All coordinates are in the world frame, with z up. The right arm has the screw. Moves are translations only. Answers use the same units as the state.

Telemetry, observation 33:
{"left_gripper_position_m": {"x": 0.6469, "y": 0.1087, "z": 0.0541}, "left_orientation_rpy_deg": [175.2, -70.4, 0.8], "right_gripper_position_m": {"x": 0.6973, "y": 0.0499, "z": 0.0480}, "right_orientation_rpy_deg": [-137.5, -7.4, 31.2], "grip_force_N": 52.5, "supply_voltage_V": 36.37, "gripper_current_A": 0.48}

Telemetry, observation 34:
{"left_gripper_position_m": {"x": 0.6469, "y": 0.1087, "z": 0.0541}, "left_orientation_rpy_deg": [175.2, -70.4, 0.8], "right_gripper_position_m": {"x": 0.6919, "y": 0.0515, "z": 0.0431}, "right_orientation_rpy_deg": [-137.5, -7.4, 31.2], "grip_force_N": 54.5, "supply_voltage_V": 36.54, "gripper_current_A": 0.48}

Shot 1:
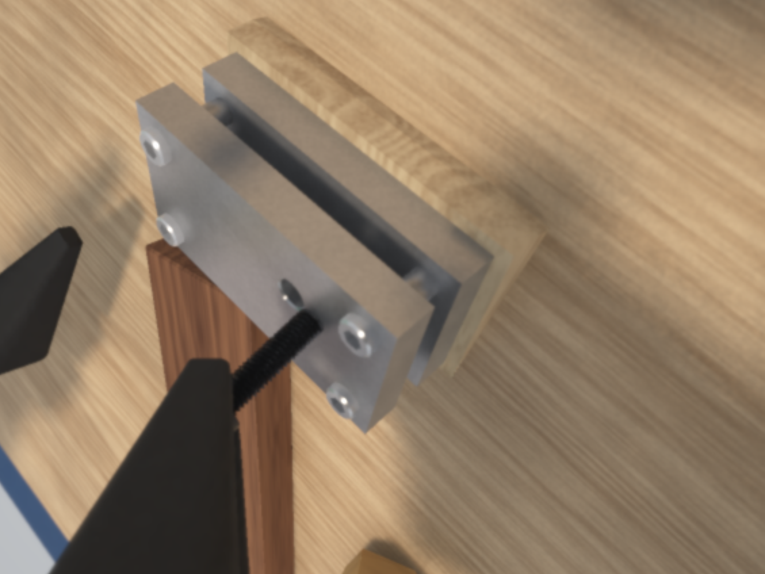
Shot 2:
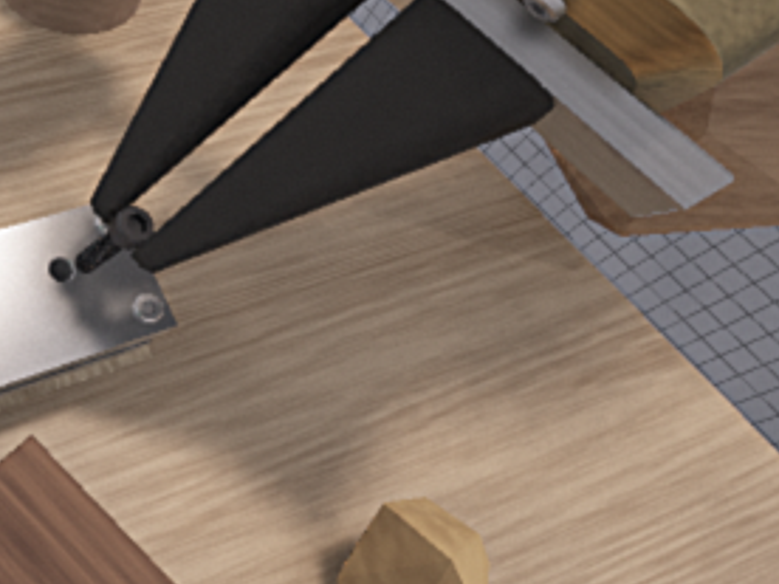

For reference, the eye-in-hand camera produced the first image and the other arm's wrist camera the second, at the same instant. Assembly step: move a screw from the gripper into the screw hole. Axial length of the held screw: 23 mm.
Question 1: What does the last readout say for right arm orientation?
[-137.5, -7.4, 31.2]
